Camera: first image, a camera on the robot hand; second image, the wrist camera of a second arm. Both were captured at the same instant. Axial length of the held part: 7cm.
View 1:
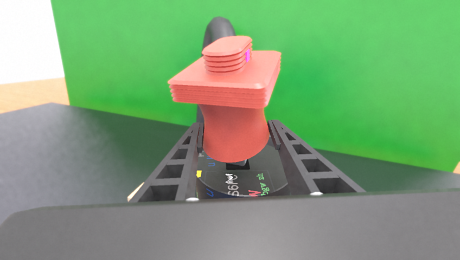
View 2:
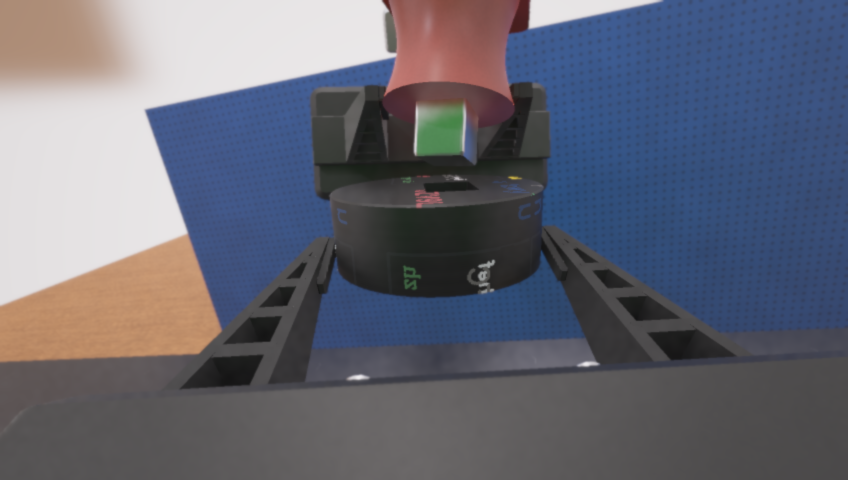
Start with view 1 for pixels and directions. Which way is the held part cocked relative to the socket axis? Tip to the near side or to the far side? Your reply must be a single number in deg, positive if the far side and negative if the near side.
13
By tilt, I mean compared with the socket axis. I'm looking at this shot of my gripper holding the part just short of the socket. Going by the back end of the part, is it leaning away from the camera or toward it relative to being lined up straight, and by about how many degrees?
Toward the camera, 13°
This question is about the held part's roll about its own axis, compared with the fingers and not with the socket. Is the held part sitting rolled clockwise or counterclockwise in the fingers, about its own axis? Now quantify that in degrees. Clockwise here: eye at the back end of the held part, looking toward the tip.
Clockwise, 21°
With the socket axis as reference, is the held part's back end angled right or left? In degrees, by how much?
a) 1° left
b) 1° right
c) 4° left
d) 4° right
c
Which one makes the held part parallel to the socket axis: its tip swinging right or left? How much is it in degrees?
Left, 4°
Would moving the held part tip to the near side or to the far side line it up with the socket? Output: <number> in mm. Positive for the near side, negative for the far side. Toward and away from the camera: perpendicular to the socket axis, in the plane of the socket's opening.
-3
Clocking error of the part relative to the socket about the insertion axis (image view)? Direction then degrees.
CW 20 deg
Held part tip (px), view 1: [237, 153]
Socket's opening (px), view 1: [237, 160]
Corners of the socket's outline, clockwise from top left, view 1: [225, 152], [246, 152], [250, 169], [225, 170]
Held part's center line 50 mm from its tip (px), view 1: [231, 83]
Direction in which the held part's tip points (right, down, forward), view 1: [0.09, 0.82, 0.57]
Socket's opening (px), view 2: [448, 186]
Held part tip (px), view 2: [447, 161]
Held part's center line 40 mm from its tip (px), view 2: [452, 34]
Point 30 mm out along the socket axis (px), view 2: [446, 86]
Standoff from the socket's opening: 8 mm
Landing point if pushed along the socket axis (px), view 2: [447, 185]
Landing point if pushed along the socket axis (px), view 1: [237, 163]
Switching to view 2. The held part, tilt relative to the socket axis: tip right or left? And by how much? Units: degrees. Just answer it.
Left, 4°
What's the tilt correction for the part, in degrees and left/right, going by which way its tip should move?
4° right
